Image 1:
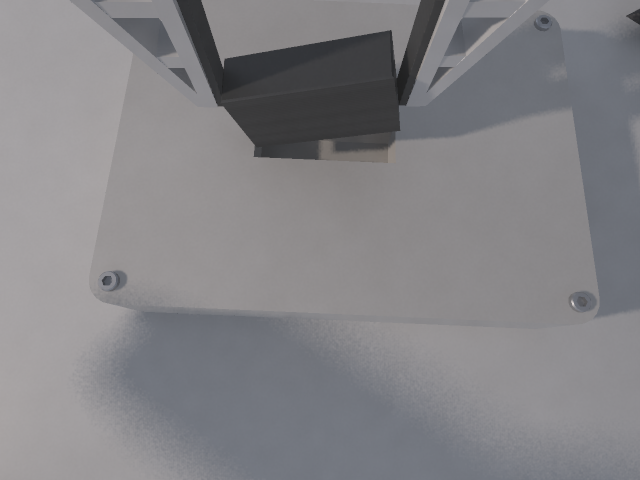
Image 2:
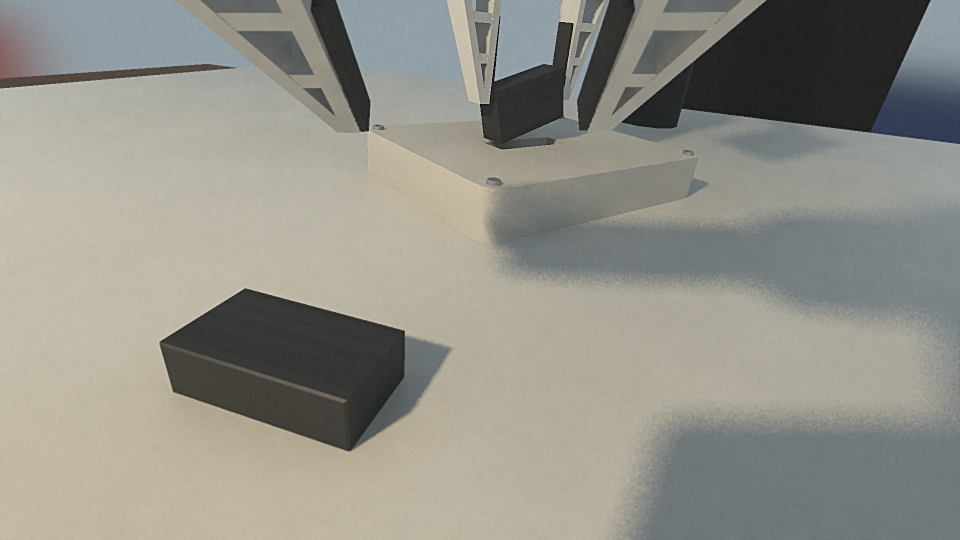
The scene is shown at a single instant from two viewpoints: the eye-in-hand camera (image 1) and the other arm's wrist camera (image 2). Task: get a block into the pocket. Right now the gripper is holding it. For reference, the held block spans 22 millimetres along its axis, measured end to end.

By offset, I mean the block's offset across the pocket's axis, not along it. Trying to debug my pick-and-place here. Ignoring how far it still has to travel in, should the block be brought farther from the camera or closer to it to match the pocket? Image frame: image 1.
Closer

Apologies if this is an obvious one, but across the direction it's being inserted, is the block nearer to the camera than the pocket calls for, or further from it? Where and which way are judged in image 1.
further

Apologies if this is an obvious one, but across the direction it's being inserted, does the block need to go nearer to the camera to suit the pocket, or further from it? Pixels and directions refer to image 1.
nearer

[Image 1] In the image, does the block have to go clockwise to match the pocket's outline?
Yes.

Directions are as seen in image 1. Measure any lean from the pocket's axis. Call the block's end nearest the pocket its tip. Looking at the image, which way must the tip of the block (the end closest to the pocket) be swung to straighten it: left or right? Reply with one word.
left
